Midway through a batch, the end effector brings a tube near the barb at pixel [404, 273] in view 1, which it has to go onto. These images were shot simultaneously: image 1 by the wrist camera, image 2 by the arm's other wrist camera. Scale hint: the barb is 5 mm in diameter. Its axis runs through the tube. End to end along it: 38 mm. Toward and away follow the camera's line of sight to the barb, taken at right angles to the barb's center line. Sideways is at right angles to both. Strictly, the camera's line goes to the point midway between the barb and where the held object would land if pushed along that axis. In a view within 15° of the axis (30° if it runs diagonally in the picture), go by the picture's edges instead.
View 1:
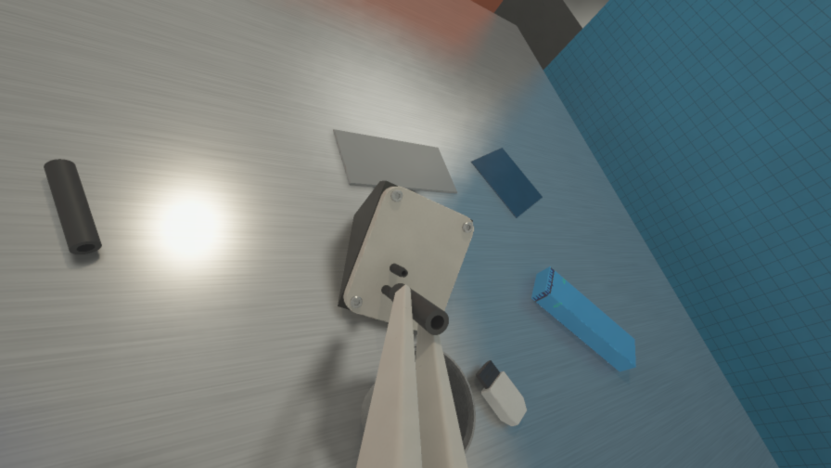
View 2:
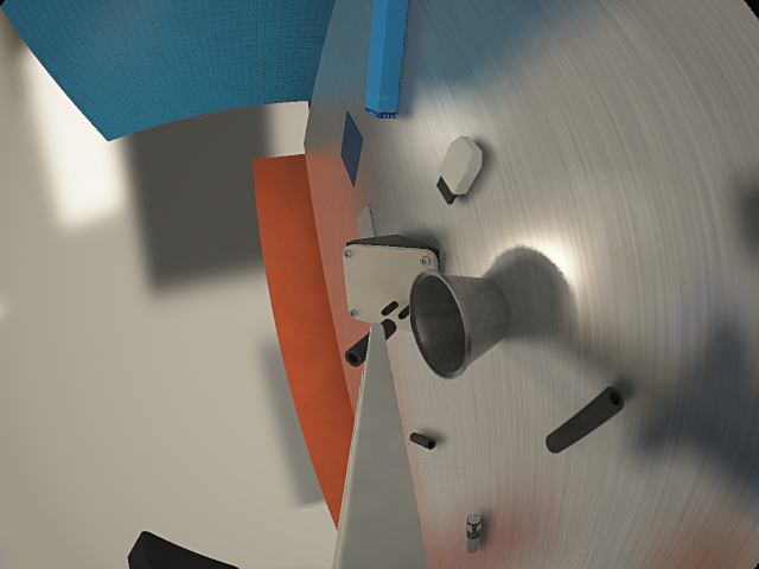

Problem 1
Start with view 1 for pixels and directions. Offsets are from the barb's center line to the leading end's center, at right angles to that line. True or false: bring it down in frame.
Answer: False

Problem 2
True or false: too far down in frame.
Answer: True

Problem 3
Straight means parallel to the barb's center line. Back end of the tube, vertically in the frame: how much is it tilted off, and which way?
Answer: 2°, down

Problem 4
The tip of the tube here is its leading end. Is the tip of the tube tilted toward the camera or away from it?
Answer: toward

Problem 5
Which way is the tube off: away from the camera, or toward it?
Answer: toward

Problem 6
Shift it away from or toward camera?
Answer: Away
